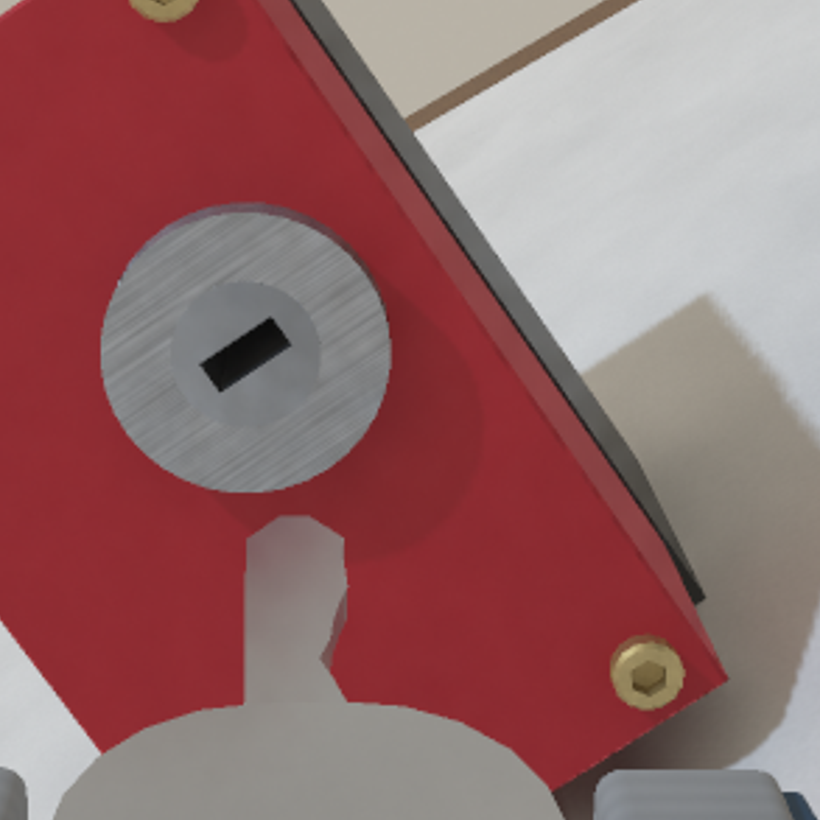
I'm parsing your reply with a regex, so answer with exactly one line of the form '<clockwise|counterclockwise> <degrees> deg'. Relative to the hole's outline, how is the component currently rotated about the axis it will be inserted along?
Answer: clockwise 35 deg
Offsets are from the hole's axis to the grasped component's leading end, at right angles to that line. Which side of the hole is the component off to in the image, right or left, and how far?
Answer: Right, 4.8 mm
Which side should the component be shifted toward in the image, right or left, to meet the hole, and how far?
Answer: Left, 4.8 mm
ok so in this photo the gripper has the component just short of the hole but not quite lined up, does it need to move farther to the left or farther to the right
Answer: farther to the left
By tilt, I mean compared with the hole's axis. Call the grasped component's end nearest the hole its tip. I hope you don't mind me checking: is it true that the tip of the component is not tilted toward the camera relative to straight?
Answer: No
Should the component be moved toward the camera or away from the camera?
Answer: toward the camera
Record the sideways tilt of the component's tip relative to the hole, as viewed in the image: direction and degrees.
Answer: Left, 3°
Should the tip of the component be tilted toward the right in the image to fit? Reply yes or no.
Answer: yes
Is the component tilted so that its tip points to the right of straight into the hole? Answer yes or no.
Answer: no
